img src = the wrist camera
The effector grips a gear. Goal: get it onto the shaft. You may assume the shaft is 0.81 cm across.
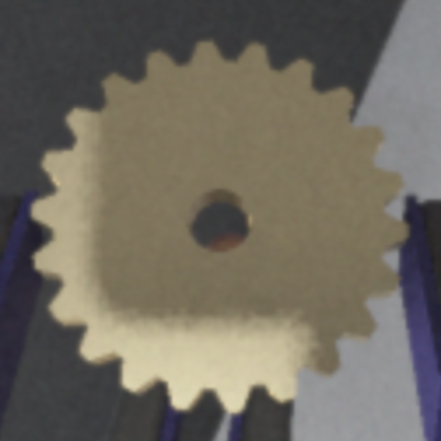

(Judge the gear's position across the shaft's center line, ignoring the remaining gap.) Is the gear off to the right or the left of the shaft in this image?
The left
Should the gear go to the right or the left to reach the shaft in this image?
The right
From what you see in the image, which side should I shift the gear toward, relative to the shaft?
The right
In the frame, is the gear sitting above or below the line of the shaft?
Above
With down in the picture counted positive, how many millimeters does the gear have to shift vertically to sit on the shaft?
1 mm
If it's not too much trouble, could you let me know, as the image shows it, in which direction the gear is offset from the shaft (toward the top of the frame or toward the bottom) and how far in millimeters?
Toward the top of the frame, 1 mm
